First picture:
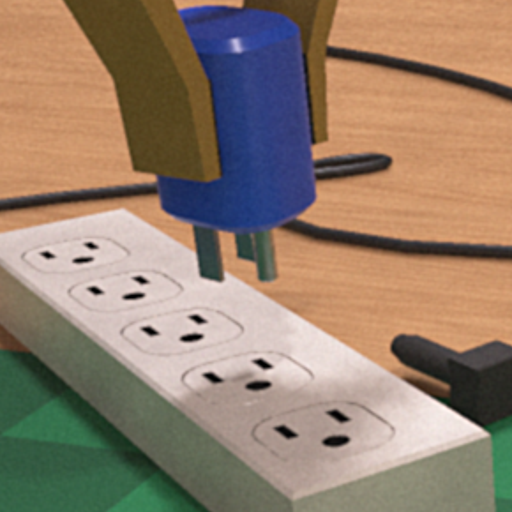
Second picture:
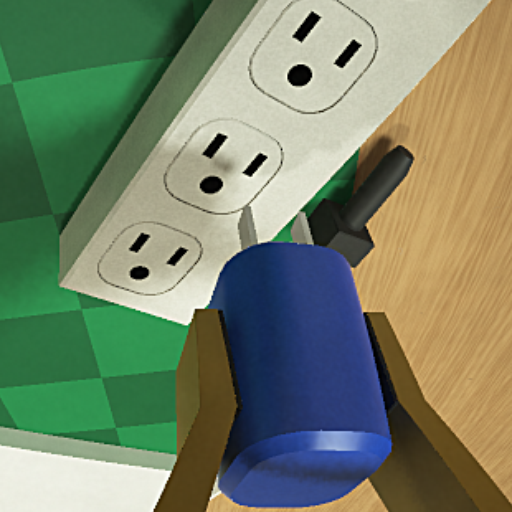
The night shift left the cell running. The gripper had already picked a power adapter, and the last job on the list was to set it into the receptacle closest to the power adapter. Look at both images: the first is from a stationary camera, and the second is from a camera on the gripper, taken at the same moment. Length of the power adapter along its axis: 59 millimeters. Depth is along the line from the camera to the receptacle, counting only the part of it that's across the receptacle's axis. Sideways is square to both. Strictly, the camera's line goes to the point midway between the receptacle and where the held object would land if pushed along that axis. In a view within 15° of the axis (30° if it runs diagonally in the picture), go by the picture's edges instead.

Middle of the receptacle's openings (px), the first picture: (247, 377)
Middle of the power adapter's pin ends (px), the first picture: (248, 274)
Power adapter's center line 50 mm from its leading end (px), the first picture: (221, 62)
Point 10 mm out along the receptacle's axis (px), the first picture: (242, 338)
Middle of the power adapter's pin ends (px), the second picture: (264, 233)
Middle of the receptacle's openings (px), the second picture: (224, 169)
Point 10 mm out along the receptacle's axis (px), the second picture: (231, 194)
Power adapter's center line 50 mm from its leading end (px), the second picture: (298, 436)
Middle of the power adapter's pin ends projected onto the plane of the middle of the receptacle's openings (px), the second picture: (243, 168)
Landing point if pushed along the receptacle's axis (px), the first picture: (259, 369)
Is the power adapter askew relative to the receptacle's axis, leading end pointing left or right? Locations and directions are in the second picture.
Right
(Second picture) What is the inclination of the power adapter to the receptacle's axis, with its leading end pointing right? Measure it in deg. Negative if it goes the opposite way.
4
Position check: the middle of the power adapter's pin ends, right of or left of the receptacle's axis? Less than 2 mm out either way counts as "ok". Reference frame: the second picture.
Right
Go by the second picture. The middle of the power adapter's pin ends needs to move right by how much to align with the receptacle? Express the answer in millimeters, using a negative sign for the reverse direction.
-5
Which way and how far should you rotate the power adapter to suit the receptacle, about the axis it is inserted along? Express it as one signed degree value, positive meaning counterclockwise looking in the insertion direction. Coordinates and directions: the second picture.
-23°
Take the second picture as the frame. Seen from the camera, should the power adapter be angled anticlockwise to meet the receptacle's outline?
No
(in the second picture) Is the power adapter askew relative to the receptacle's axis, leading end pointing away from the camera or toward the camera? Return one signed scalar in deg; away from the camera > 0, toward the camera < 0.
-1
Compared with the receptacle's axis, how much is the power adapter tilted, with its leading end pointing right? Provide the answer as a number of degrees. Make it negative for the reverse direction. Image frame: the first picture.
0
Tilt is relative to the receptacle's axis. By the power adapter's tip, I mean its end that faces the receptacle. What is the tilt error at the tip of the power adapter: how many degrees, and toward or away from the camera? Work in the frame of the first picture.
4° away from the camera
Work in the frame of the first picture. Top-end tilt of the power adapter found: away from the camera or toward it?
The top end is tilted 4° toward the camera.
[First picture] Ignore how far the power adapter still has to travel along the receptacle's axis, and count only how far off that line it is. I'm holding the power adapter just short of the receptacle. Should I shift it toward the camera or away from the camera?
I should shift it toward the camera.
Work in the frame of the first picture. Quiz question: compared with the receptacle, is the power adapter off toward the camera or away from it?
Away from it
